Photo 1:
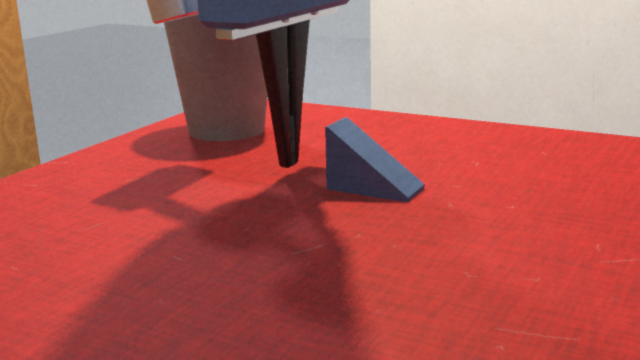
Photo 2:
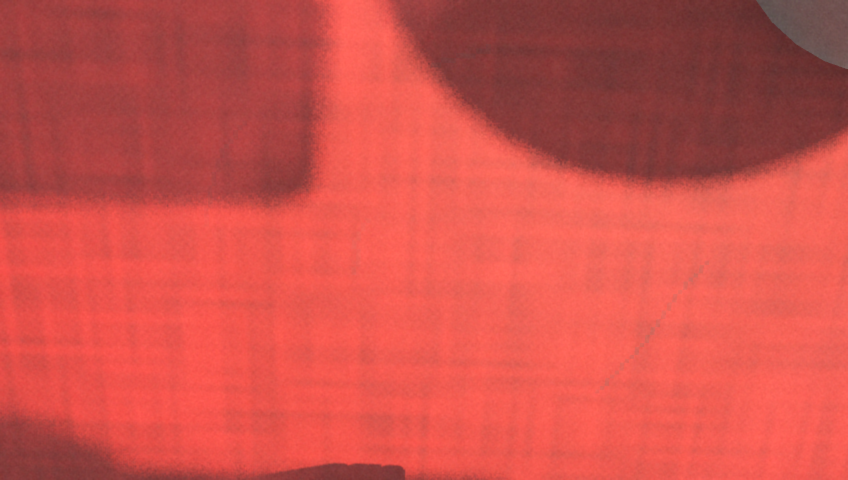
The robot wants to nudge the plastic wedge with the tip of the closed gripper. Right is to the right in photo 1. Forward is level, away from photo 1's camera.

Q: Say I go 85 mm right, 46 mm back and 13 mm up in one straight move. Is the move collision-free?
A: No.
